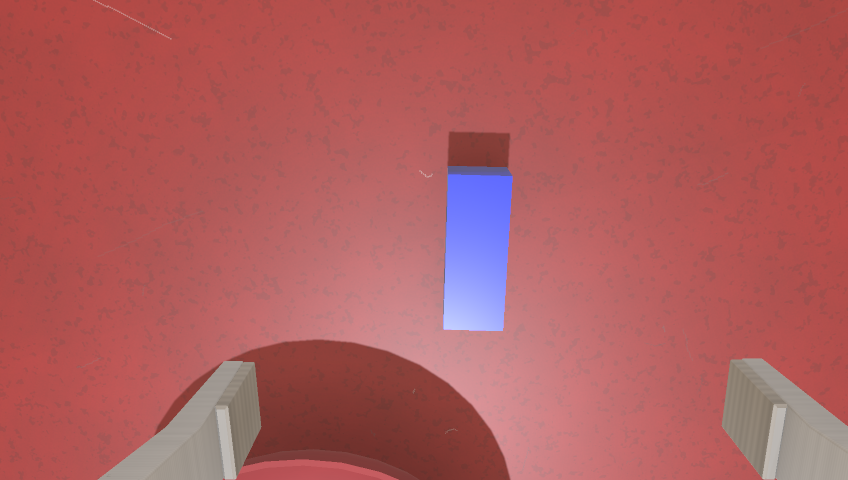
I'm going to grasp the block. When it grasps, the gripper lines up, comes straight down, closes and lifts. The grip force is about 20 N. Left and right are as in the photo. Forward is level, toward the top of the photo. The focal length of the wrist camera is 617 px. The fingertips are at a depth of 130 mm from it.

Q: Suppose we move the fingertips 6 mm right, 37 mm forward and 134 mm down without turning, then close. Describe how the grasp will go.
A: The fingers miss it, and close on air.
